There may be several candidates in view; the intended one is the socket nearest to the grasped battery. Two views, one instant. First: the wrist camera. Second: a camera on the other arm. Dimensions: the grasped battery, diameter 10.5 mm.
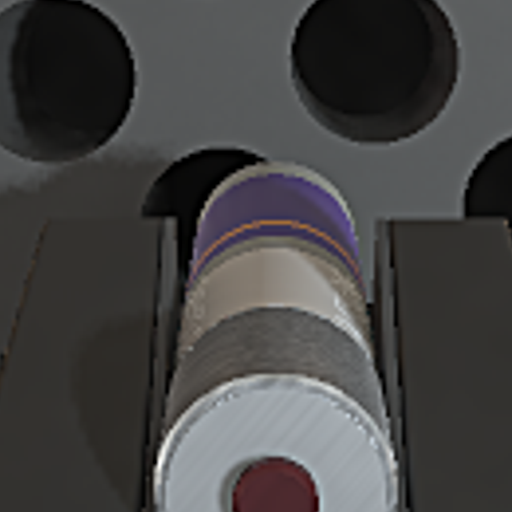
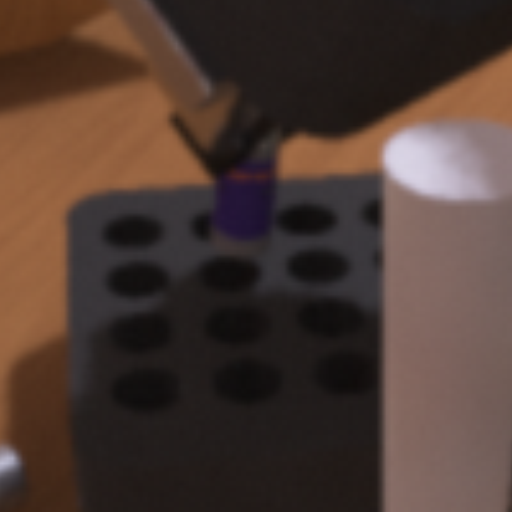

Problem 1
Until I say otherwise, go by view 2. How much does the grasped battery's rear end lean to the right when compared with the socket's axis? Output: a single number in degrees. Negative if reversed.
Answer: 5

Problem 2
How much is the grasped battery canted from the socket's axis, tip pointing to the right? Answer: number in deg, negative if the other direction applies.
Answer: -5

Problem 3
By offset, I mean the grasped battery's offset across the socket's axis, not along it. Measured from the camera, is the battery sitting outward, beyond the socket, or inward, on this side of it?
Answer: Outward

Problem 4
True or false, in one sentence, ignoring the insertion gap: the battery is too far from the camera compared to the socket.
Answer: True, it is too far from the camera.

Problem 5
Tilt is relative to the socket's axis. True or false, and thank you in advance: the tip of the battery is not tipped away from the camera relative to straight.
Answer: False

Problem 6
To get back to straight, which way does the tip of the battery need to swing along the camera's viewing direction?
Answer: Toward the camera

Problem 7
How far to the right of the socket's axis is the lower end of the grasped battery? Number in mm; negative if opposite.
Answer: 2.5

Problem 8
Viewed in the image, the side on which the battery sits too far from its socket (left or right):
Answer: Right

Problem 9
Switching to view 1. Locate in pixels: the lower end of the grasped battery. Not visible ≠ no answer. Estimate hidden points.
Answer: (275, 238)

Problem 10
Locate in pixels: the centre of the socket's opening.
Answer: (222, 231)

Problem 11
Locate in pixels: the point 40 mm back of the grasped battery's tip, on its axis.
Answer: (275, 460)

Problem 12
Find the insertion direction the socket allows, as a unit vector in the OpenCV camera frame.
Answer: [0.02, 0.01, 1.00]

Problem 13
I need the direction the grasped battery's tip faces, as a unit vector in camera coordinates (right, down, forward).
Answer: [0.00, -0.10, 1.00]

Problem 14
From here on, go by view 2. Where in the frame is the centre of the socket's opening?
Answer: (228, 272)

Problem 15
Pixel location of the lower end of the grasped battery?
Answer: (241, 241)

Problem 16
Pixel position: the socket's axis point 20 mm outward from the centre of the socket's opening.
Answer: (225, 173)

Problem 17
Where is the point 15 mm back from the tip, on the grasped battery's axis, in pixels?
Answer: (247, 170)

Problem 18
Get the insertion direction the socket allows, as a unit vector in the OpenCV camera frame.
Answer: [0.00, 0.82, 0.57]

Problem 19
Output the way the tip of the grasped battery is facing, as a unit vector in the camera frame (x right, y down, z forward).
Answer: [-0.09, 0.79, 0.61]

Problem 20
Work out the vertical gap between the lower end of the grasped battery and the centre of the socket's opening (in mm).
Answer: 4.6 mm

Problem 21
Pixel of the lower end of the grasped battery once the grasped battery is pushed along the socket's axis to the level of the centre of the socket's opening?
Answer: (242, 263)

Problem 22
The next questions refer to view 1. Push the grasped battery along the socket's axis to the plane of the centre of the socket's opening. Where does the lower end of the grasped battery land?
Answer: (276, 228)

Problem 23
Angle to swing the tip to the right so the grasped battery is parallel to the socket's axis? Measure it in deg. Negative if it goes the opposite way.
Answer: 1

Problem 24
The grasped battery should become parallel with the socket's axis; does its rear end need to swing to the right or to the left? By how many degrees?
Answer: left, 1°

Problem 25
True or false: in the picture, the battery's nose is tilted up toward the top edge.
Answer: True
